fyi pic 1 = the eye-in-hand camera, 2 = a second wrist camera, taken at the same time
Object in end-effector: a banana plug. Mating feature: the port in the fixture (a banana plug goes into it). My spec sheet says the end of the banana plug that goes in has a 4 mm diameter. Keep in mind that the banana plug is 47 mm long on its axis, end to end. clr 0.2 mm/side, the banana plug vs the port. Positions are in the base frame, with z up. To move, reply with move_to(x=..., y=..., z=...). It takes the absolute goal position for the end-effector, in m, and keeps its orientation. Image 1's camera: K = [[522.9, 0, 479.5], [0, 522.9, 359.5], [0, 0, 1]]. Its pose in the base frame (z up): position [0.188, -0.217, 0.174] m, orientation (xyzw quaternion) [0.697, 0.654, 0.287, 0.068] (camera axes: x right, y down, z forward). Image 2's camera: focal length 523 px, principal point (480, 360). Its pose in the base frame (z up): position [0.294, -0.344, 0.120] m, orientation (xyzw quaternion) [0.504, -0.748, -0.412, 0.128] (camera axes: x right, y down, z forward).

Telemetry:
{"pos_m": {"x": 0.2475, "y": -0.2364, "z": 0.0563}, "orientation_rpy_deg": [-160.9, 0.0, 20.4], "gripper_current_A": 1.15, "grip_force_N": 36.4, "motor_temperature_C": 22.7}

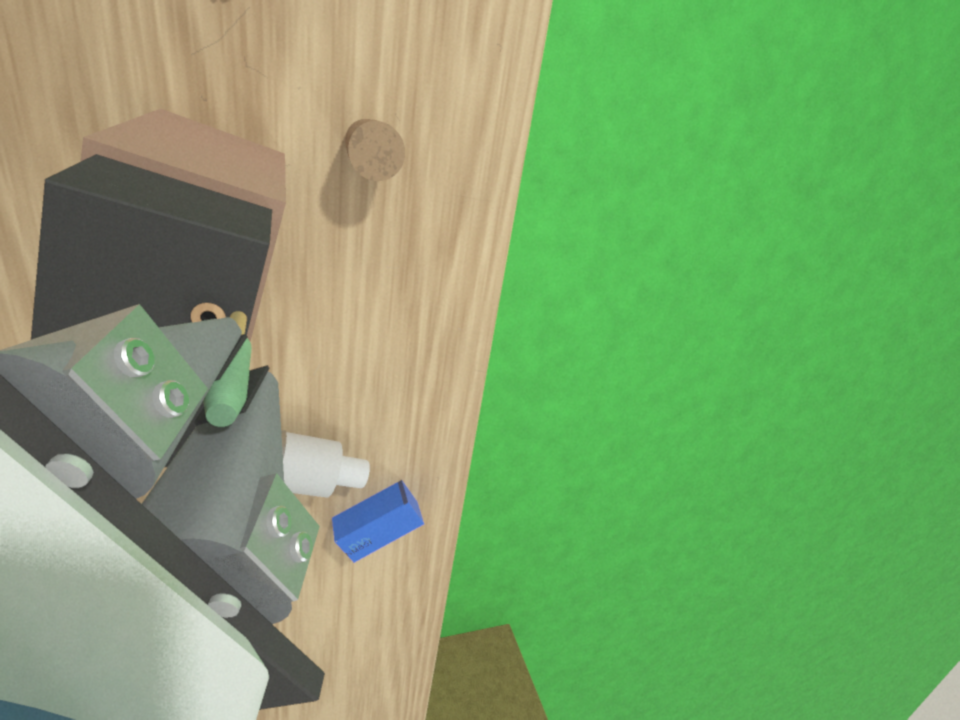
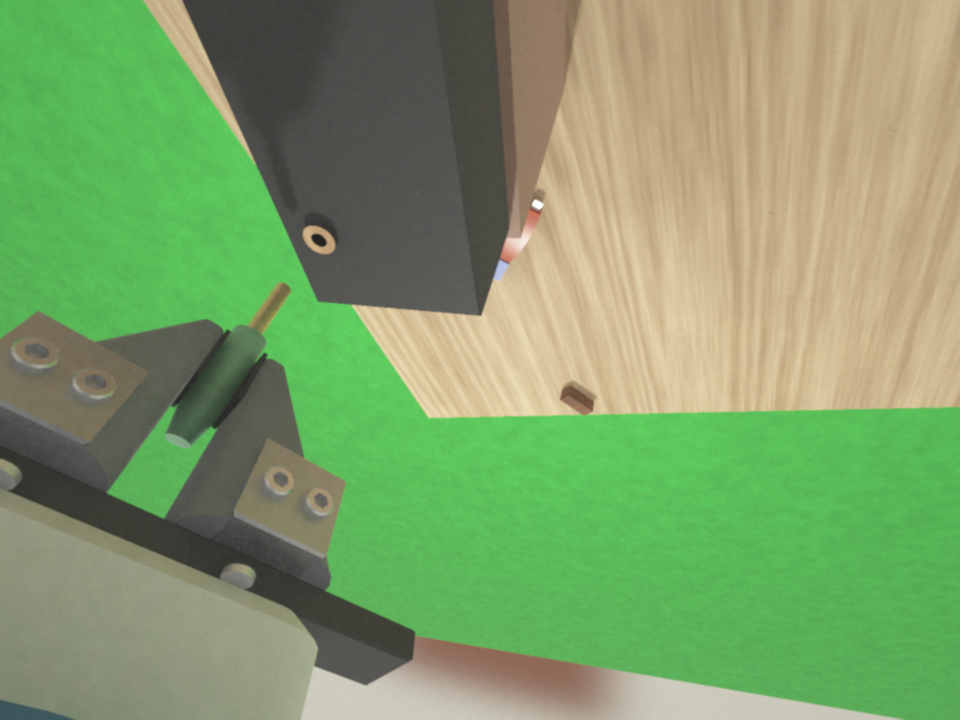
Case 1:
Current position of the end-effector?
{"x": 0.2475, "y": -0.2364, "z": 0.0563}
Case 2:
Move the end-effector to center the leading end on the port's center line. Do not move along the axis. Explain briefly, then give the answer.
Now at {"x": 0.2475, "y": -0.2364, "z": 0.0563}
Move by {"x": 0.0037, "y": -0.0094, "z": 0.0000}
x: 0.2475 + 0.0037 = 0.2512
y: -0.2364 - 0.0094 = -0.2458
z: 0.0563 + 0.0000 = 0.0563
Answer: move_to(x=0.2512, y=-0.2458, z=0.0563)
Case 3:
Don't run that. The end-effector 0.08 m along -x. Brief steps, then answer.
Now at {"x": 0.2475, "y": -0.2364, "z": 0.0563}
Move by {"x": -0.0800, "y": 0.0000, "z": 0.0000}
x: 0.2475 - 0.0800 = 0.1675
y: -0.2364 + 0.0000 = -0.2364
z: 0.0563 + 0.0000 = 0.0563
Answer: move_to(x=0.1675, y=-0.2364, z=0.0563)
